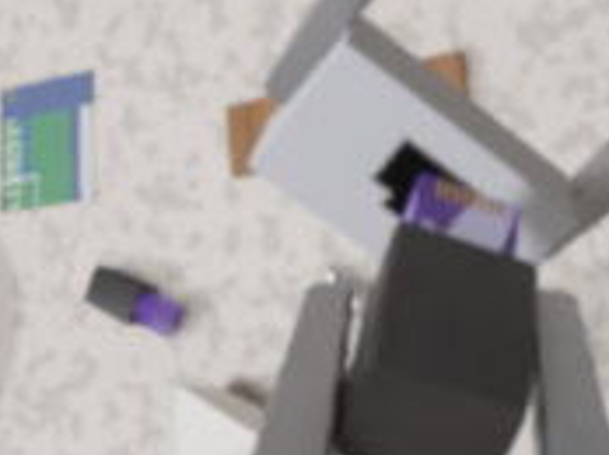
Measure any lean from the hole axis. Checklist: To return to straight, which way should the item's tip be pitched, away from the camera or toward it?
The tip should be pitched 8° away from the camera.
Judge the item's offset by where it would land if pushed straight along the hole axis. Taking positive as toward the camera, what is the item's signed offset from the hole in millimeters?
+5.9 mm
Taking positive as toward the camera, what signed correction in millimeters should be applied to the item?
-5.9 mm
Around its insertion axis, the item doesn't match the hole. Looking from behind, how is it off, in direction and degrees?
Counter-clockwise by 20°
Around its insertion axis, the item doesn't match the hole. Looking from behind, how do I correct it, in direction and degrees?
Clockwise by 20°
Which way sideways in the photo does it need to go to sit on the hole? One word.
left
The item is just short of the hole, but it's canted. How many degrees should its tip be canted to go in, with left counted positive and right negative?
+4°
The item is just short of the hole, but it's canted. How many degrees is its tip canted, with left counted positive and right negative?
-4°
